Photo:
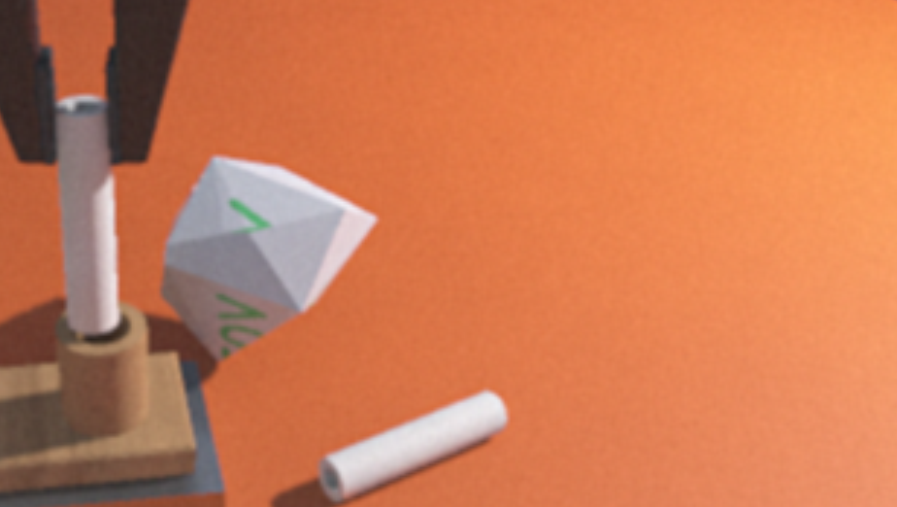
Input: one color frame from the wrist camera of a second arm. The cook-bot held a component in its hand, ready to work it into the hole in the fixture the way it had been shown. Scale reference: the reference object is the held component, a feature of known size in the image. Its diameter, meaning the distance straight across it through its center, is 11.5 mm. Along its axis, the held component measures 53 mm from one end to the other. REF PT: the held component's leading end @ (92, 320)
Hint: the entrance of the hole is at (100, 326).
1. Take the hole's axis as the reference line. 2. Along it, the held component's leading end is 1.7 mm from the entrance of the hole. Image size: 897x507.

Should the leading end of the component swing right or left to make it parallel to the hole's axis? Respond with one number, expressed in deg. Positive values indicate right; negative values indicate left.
0

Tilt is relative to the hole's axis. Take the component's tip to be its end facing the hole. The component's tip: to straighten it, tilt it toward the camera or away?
Away, by 5°.

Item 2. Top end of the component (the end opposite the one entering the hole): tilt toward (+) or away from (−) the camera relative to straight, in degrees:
-5°

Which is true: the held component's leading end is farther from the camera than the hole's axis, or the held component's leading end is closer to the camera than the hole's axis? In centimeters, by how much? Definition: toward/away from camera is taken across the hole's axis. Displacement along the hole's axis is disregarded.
0.0 cm
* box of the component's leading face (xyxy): [68, 307, 117, 333]
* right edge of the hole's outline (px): (126, 324)
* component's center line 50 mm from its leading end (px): (82, 120)
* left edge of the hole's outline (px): (74, 328)
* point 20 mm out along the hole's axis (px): (96, 255)
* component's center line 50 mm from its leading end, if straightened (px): (81, 129)
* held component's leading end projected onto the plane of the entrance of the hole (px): (93, 326)
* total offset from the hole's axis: 0.2 cm
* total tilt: 5°
